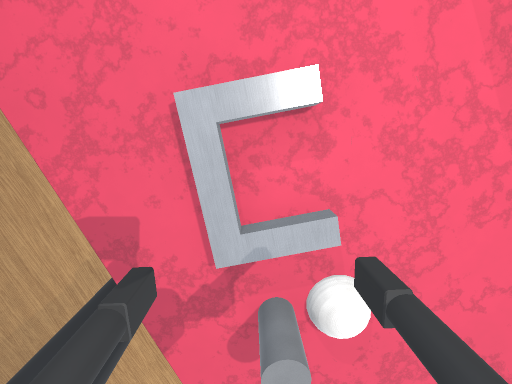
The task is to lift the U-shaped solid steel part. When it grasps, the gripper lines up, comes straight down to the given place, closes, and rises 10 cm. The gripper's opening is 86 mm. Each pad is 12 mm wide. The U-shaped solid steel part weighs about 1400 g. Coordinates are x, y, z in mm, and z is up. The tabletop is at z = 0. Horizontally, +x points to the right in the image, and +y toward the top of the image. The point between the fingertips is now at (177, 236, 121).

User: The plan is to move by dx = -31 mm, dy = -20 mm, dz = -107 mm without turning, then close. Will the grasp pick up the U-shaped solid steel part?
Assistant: No
